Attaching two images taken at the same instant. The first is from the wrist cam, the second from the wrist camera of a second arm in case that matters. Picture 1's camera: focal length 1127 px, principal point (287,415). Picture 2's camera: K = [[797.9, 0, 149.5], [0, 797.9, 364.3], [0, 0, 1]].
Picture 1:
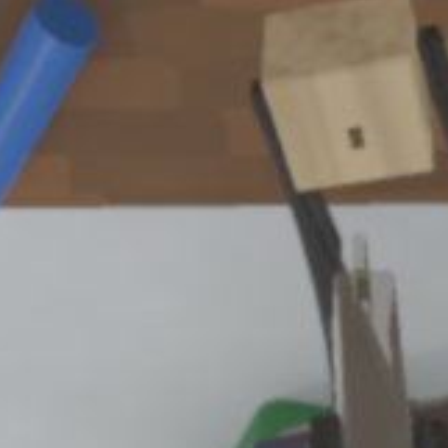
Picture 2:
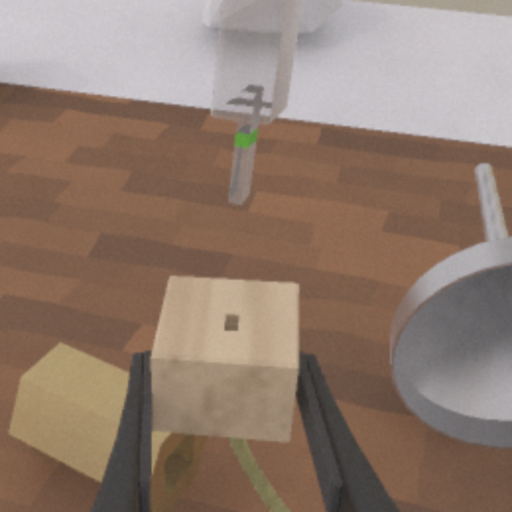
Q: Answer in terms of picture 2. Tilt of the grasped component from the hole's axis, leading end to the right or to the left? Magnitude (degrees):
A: 4.1 deg left

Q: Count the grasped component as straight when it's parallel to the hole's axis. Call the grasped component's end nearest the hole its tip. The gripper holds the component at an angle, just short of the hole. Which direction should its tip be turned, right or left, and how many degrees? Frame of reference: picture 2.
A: Right, 4.1 degrees

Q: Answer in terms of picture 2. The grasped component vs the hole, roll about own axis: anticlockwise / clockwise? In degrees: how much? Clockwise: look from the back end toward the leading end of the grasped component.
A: Unclear from this view: somewhere between 28.0 deg clockwise and 2.0 deg anticlockwise. I'd look again from closer, or from another side.

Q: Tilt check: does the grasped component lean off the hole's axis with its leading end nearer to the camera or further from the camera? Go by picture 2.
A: Nearer

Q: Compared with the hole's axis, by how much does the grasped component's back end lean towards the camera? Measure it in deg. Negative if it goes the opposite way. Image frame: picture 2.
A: -6.8

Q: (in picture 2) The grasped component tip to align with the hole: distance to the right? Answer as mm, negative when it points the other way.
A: 0
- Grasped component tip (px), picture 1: (358,243)
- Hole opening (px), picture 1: (356,138)
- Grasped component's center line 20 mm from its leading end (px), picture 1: (365,337)
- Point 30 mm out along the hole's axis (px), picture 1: (357,281)
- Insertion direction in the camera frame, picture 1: [0.03, -0.83, 0.56]
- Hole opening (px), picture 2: (231,322)
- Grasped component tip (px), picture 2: (238,199)
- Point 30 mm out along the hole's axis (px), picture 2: (240,151)
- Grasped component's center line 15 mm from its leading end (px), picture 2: (251,95)
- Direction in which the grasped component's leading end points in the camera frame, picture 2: [-0.06, 0.84, 0.54]
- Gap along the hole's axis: 23 mm
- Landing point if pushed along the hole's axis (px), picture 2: (232,322)
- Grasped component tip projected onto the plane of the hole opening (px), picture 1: (357,138)

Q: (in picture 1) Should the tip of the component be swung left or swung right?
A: It should be swung right.

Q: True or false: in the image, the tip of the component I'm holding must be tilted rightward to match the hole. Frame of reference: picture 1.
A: True
